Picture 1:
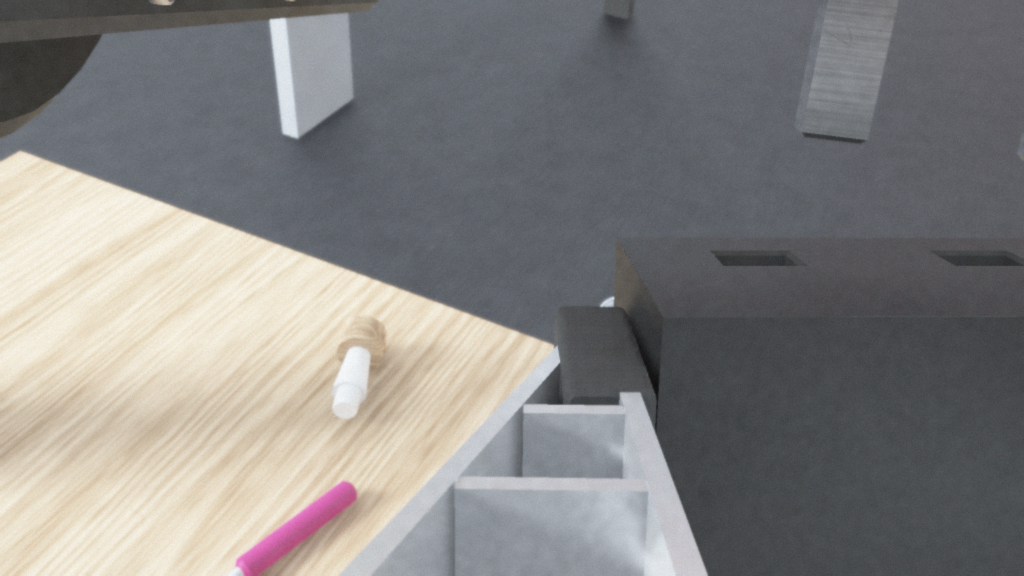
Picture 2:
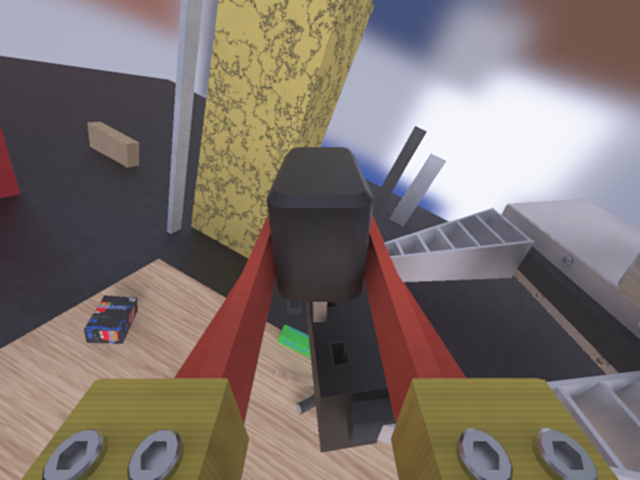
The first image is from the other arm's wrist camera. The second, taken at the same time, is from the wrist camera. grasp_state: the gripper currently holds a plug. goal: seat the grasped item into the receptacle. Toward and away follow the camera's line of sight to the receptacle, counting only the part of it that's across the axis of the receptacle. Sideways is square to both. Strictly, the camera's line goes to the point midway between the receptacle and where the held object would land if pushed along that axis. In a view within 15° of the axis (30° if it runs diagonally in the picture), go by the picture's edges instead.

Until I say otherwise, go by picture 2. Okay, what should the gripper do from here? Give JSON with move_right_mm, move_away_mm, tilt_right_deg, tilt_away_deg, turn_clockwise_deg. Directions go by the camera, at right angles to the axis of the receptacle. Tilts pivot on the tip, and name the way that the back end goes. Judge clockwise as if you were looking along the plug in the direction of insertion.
{"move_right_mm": 5.4, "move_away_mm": -6.8, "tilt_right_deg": 0, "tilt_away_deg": -6, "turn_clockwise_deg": -8}
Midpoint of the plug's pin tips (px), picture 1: [942, 152]
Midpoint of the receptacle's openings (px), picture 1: [870, 258]
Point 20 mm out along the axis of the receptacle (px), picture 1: [896, 44]
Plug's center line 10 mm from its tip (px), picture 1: [967, 47]
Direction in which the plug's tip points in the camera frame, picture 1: [-0.11, 0.95, 0.30]
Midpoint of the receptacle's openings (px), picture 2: [333, 323]
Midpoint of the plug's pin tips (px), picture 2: [319, 291]
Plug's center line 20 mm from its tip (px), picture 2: [319, 245]
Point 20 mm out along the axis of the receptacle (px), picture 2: [336, 286]
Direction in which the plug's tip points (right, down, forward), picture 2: [0.00, 0.84, 0.54]
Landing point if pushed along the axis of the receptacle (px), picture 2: [320, 307]
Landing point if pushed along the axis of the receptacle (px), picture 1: [928, 247]
